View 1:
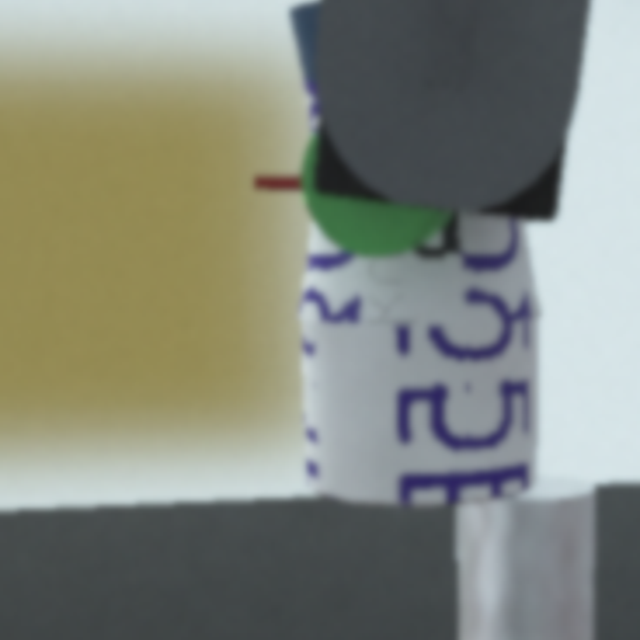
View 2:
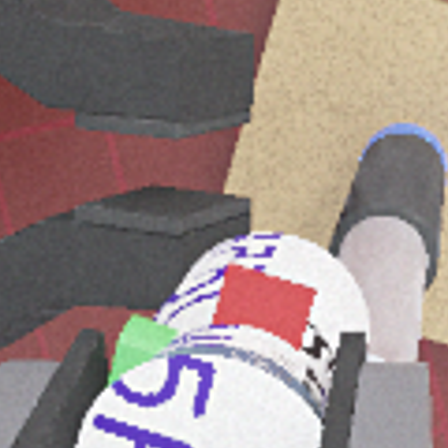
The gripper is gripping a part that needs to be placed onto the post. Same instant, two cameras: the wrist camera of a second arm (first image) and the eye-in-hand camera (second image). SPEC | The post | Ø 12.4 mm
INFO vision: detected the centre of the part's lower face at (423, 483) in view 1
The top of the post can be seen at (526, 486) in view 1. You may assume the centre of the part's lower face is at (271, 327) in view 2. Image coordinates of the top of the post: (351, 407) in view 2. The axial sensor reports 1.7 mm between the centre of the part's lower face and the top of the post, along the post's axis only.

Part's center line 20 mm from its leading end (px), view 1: (419, 241)
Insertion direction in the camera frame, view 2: [-0.06, -0.15, 0.99]
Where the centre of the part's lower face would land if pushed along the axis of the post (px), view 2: (273, 322)
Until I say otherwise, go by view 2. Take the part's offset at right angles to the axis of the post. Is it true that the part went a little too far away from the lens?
No
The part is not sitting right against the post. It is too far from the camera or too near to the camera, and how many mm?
Too near to the camera, by 6.2 mm.
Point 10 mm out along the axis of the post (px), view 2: (342, 445)
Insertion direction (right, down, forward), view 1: [0.00, 0.97, 0.23]
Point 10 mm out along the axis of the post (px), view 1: (526, 375)
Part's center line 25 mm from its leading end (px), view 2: (232, 420)
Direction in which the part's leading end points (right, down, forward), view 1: [0.00, 0.97, 0.23]
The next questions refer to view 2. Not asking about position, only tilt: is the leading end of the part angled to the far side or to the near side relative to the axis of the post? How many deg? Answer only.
0°
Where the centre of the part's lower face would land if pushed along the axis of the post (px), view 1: (423, 503)
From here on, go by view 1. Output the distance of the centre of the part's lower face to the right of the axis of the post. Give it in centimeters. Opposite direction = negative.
-0.90
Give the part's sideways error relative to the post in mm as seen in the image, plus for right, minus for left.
-9.0 mm
